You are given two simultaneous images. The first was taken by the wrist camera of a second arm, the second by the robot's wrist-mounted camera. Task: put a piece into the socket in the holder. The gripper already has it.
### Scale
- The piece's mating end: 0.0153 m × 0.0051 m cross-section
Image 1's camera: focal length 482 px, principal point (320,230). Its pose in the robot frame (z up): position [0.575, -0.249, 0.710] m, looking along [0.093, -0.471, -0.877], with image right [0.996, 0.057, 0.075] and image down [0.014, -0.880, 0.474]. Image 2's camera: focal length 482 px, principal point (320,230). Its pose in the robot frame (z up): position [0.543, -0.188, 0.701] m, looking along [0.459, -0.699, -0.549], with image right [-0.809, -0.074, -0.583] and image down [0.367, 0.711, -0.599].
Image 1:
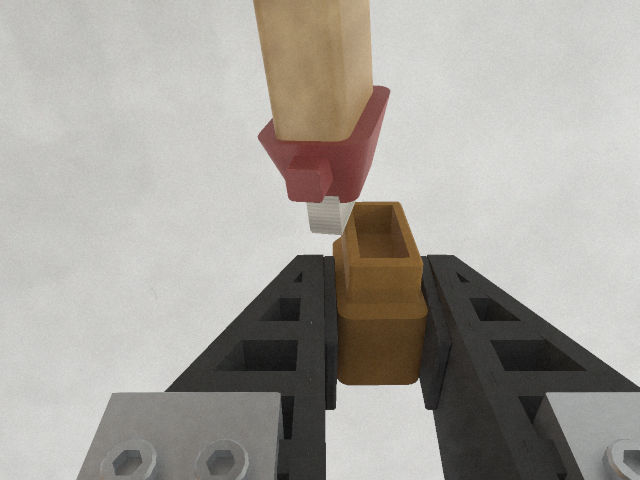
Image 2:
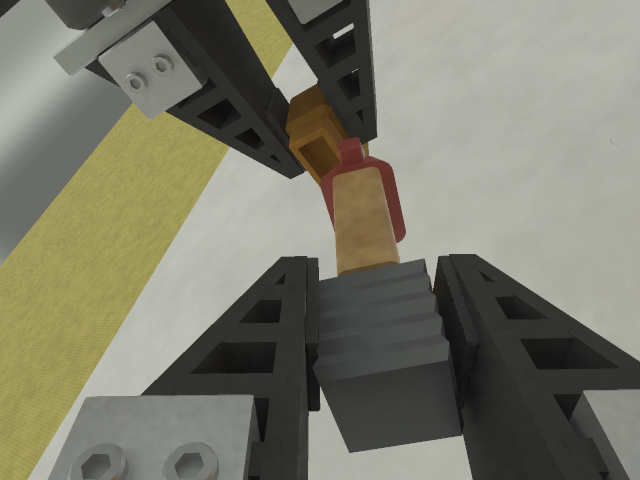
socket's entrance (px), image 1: (378,228)
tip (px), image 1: (338,209)
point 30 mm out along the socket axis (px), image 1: (391,27)
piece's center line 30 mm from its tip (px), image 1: (319,18)
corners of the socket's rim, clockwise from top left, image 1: (351,205), (392,204), (410,257), (360,258)
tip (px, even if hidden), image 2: (359,173)
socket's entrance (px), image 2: (328,167)
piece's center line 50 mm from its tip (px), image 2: (380,315)
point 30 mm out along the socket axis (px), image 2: (325,251)
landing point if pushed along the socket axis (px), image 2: (359,170)
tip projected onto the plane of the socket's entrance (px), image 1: (337,215)
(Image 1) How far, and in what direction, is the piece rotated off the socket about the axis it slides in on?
17 degrees clockwise
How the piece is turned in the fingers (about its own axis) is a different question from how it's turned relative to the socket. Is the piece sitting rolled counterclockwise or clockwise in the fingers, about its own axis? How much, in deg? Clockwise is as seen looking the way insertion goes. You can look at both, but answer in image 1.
counterclockwise, 15 degrees
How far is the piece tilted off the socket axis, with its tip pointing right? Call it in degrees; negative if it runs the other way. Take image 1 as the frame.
5
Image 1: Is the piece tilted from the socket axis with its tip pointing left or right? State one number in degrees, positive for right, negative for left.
5
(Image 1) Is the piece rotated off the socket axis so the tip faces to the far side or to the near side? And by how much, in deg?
far side, 6 degrees
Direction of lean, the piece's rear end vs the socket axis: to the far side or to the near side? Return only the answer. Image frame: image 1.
near side
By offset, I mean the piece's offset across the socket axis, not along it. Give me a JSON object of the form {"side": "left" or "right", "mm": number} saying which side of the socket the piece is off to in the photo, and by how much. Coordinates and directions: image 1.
{"side": "left", "mm": 6.7}
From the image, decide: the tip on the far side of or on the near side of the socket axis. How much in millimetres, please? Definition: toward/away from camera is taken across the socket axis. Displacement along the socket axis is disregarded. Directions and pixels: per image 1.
far side, 4.1 mm
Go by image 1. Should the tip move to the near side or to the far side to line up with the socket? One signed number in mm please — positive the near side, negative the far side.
4.1
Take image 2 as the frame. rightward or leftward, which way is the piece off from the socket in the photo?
rightward
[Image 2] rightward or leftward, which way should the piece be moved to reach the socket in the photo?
leftward
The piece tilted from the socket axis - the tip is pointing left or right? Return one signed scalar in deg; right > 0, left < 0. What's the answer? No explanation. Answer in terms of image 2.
-2
